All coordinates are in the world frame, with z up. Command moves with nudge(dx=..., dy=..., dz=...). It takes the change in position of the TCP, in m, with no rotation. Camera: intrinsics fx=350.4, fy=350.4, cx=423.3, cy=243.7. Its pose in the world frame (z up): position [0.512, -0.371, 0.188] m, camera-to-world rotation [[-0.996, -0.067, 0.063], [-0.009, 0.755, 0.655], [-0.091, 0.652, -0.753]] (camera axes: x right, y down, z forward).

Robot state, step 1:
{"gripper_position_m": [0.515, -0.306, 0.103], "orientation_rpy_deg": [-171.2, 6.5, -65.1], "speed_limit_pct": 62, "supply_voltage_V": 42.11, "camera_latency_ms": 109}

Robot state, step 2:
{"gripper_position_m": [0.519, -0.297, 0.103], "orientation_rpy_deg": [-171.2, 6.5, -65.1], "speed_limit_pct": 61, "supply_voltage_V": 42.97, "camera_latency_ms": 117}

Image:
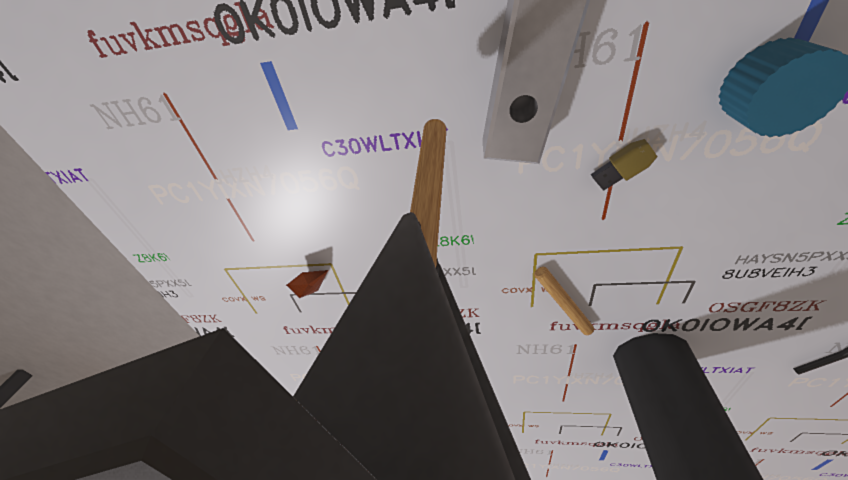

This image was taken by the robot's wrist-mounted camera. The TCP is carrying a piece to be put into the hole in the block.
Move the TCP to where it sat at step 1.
nudge(dx=-0.004, dy=-0.009, dz=0.000)

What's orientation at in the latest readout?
[-171.2, 6.5, -65.1]
